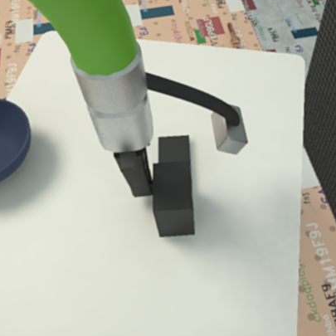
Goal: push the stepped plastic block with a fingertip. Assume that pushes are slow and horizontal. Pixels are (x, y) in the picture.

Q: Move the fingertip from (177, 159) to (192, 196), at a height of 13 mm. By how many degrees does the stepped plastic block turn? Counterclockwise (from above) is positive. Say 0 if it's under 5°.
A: -14
